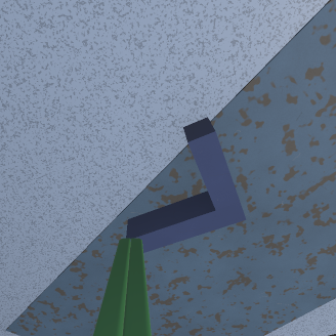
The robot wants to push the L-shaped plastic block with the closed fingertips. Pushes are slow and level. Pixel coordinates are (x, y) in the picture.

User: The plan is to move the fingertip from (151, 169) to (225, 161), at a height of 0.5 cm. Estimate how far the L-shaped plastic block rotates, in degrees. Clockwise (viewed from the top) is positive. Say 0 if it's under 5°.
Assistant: 28
